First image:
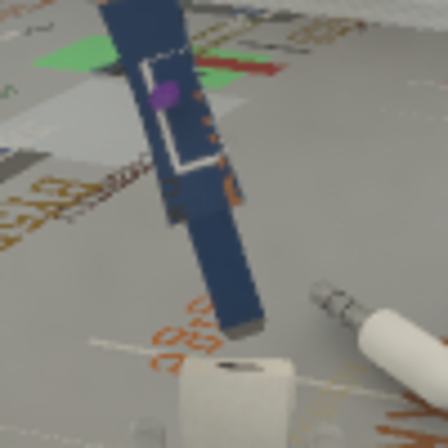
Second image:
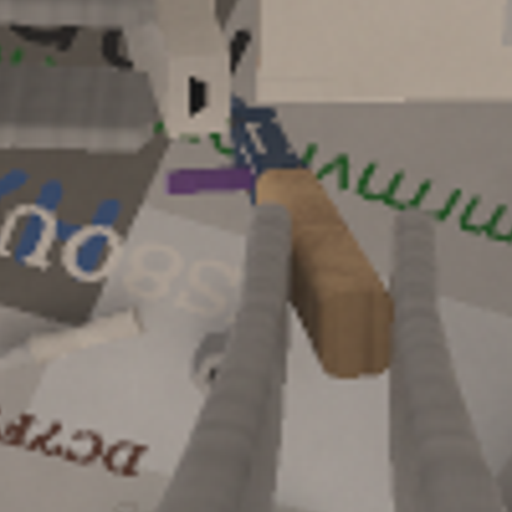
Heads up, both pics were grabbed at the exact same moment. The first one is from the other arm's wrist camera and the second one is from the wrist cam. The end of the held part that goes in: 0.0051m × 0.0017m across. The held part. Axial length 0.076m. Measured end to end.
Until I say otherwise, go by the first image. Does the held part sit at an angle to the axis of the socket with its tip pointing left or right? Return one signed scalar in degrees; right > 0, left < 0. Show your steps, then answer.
Tip at [247, 335]
30 mm back along its center line: [162, 72]
If it were straight, that would be at [256, 57]
The difference has a component of 93.3 px left
At about 9.51 px/mm, that's 93.3 / 9.51 = 9.8 mm
Its rear end leans asin(9.8 / 30) = 19° that way, so its tip points right
Answer: 19
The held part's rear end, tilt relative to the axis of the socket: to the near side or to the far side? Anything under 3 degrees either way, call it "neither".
near side
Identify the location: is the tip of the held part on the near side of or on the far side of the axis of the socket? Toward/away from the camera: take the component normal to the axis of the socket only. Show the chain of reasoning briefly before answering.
The first image: tip at [247, 335], socket at [237, 366]
The second image: tip at [236, 110], socket at [198, 96]
Let g be the gap along the axis, d the offset away from the first image's camera, and s the offset to the right in the first image
s ≈ 0.9 mm
In the first image it looks 3.4 mm out along the axis: 0.97 g + 0.22 d = 3.4
In the second image it looks 3.8 mm across the axis (right is positive): 0.95 d - 0.3 s = 3.8
Solving: g = 2.5 mm, d = 4.3 mm
Answer: far side
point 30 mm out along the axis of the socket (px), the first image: [246, 83]
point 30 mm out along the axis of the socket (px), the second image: [251, 243]
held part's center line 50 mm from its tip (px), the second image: [306, 239]
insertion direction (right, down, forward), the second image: [-0.31, -0.59, 0.75]
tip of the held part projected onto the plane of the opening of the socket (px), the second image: [232, 99]
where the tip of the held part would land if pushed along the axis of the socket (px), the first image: [246, 357]
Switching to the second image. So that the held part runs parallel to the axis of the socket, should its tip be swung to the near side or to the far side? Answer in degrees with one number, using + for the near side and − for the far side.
20
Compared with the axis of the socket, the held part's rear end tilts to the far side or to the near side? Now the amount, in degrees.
near side, 20 degrees
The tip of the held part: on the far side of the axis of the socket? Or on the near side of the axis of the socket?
far side
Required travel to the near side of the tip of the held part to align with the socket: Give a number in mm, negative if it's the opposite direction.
2.2
